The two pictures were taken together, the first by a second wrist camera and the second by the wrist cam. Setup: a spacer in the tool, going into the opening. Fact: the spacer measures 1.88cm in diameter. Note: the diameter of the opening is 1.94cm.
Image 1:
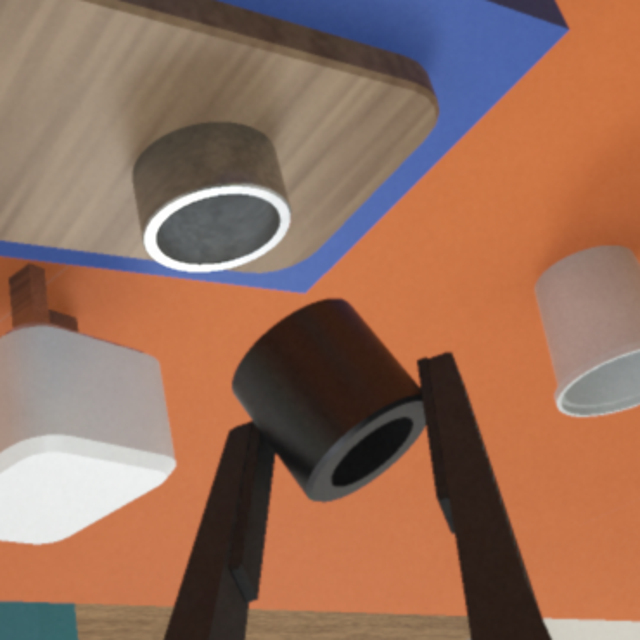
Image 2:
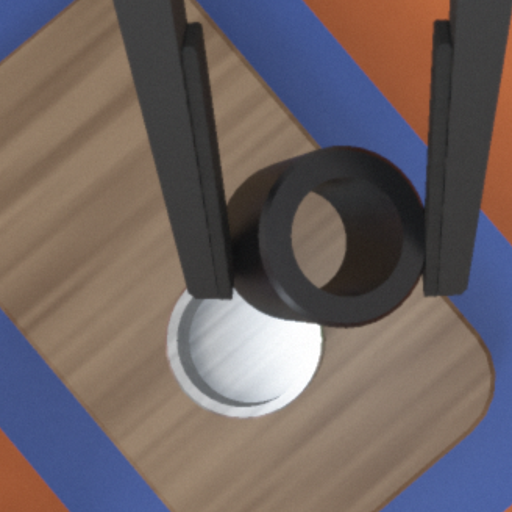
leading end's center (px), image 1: (294, 351)
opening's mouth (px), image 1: (218, 231)
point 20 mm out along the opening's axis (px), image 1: (243, 346)
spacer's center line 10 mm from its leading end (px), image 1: (339, 409)
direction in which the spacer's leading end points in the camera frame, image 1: [-0.58, -0.65, 0.50]
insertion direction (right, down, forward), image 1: [-0.24, -0.80, 0.55]
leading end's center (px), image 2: (297, 241)
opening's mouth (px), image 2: (243, 340)
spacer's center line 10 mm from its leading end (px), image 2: (325, 238)
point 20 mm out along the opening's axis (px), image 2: (226, 340)
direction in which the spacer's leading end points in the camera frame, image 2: [-0.37, -0.02, 0.93]
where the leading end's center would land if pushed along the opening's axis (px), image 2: (309, 259)
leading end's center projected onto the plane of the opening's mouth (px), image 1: (250, 170)

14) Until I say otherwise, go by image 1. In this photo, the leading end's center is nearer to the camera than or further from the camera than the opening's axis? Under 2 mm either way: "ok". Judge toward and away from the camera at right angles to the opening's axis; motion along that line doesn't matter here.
nearer

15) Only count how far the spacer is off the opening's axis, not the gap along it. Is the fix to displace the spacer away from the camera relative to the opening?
Yes

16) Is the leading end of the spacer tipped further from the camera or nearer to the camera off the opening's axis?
further

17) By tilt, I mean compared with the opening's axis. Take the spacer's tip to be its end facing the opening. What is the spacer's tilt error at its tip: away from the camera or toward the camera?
The tip is off by 2° away from the camera.

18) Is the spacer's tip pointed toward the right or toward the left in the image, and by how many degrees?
Toward the left, 22°
